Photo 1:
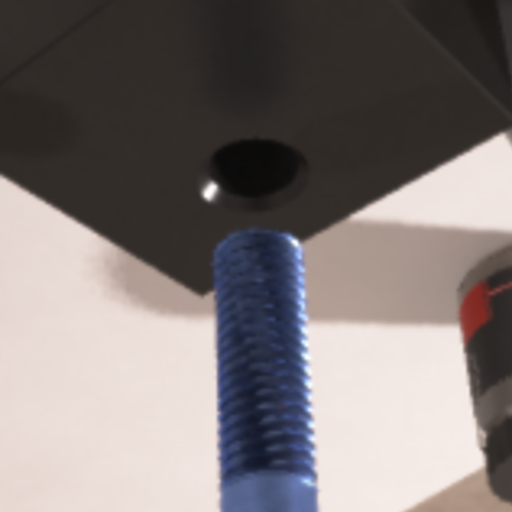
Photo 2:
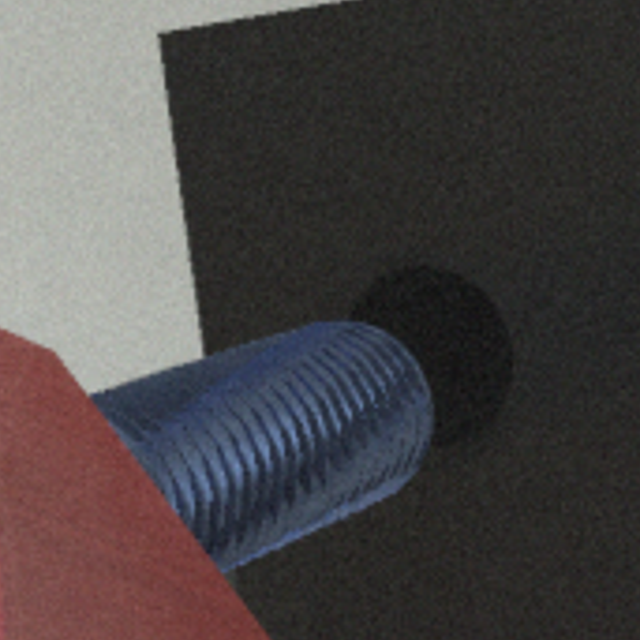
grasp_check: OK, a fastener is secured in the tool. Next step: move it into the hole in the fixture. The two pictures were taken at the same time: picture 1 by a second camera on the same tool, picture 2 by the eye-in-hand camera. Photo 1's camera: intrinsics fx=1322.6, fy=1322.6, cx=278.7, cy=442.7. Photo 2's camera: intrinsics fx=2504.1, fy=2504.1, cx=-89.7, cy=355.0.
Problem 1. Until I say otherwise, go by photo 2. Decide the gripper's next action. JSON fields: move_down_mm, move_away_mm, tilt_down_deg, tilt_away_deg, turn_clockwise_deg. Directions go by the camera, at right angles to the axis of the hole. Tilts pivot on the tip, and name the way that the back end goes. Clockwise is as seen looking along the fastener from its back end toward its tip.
{"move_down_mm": -2.0, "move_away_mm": 1.7, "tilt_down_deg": 0, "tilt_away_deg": 1, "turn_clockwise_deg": 0}
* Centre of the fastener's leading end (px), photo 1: (257, 253)
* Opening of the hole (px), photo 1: (253, 176)
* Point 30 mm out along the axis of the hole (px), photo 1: (262, 312)
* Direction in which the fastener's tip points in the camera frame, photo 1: [-0.04, -0.87, 0.49]
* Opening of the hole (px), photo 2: (417, 360)
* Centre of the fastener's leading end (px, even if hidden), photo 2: (350, 409)
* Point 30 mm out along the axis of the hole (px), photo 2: (267, 415)
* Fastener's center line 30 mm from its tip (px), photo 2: (186, 473)
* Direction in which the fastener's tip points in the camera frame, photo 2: [0.55, -0.14, 0.82]
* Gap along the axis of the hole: 19.3 mm
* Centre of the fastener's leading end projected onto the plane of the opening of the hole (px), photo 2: (441, 374)
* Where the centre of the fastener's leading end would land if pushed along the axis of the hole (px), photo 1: (252, 167)
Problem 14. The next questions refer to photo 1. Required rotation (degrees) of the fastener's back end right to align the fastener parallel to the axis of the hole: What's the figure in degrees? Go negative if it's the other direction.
1
